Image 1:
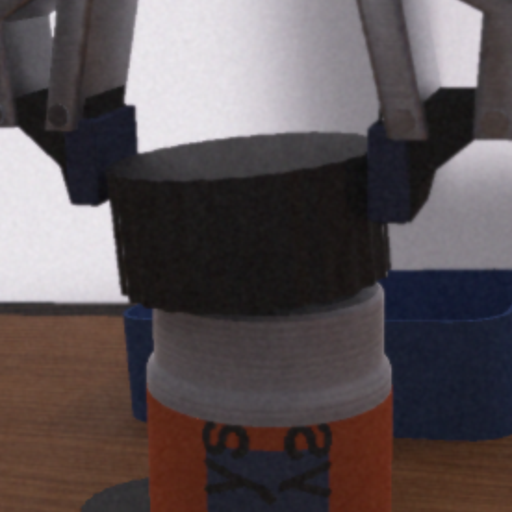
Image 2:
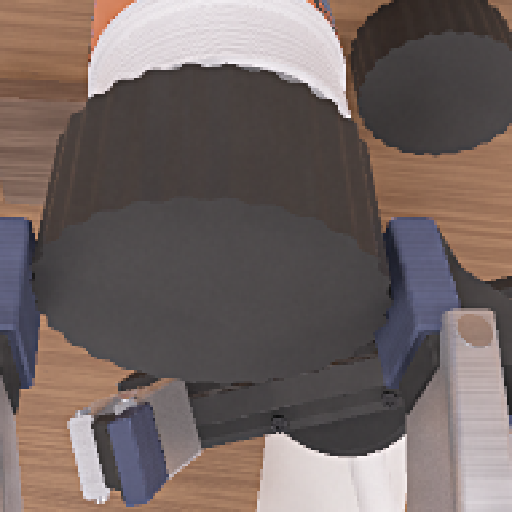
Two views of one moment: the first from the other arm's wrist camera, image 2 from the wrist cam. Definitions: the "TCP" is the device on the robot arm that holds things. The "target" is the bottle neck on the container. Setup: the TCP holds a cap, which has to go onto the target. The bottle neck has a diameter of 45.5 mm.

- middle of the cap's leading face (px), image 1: (253, 273)
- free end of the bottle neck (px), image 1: (266, 284)
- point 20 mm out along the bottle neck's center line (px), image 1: (265, 185)
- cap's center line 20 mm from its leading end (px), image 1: (243, 174)
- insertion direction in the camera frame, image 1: [0.03, 0.99, 0.15]
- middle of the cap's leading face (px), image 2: (210, 175)
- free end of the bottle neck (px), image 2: (222, 159)
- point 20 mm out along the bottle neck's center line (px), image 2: (231, 258)
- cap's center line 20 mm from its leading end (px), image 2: (207, 280)
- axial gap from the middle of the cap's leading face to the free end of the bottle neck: 2.4 mm
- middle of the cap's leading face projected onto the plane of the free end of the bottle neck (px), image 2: (209, 164)
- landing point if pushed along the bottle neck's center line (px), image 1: (253, 285)
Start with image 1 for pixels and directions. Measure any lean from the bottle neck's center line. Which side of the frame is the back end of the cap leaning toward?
Left
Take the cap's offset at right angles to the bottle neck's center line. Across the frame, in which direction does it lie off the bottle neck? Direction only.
left
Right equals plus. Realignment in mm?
2.5 mm
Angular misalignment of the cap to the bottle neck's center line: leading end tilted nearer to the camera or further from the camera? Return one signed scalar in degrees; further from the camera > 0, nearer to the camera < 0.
+1
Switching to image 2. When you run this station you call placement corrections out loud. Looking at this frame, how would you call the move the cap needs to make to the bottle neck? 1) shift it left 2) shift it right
2
